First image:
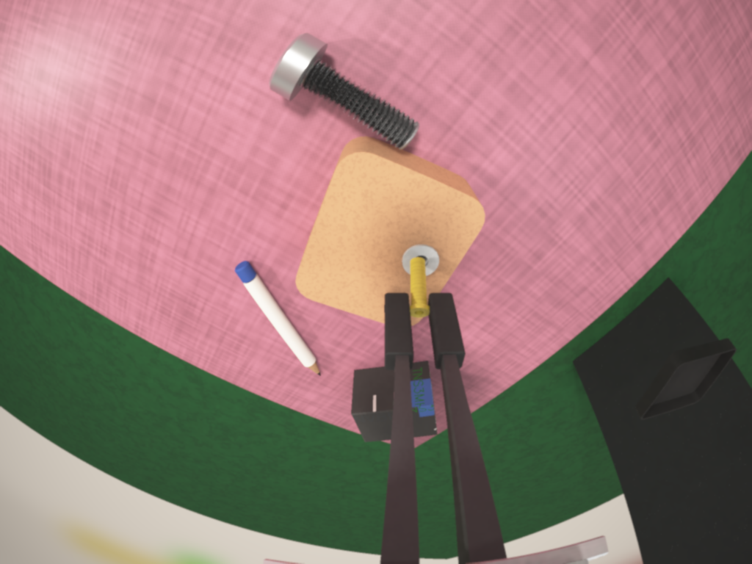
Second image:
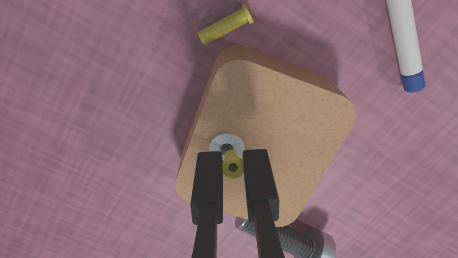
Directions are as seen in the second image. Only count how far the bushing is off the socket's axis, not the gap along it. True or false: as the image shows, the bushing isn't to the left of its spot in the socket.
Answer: True
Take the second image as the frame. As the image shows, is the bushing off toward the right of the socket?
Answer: Yes
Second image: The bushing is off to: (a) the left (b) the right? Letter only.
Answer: b
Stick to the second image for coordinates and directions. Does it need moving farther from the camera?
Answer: No.
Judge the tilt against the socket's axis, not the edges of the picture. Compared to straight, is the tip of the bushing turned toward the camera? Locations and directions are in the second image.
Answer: No
